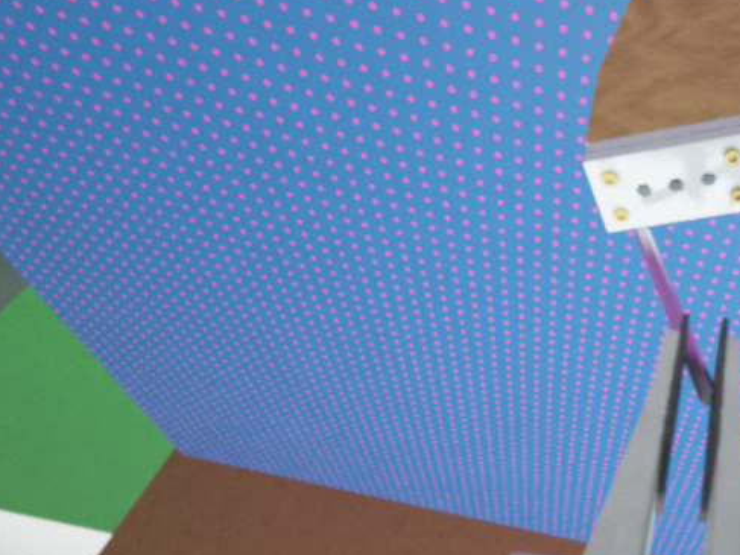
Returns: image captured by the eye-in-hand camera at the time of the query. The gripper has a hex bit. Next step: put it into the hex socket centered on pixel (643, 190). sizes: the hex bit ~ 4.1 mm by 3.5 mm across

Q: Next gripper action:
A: Swing the hex bit's tail end 16° left and 4° away from the camera, pivoting on its tip. Shift the hex bit 4.8 mm toward the camera. Then slide it straight in.
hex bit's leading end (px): (642, 232)
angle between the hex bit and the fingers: 23°
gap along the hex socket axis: 11.8 mm
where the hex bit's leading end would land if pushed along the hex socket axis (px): (643, 205)
